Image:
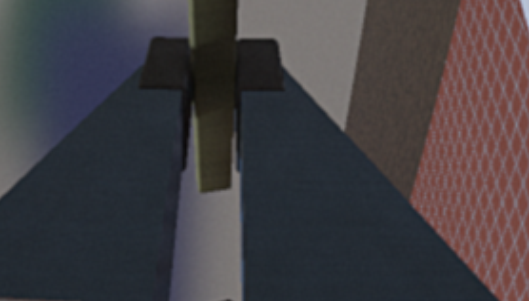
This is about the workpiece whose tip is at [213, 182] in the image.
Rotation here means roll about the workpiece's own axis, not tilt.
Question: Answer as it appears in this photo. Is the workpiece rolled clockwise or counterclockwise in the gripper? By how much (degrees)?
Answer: 10° counterclockwise
